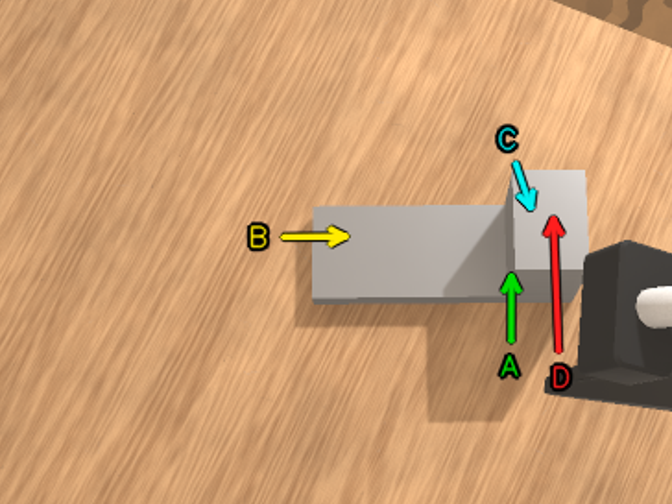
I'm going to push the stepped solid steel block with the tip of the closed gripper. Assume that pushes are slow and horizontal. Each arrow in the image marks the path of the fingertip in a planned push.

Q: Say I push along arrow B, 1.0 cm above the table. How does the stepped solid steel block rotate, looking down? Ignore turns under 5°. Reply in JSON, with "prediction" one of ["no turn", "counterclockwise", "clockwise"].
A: {"prediction": "no turn"}
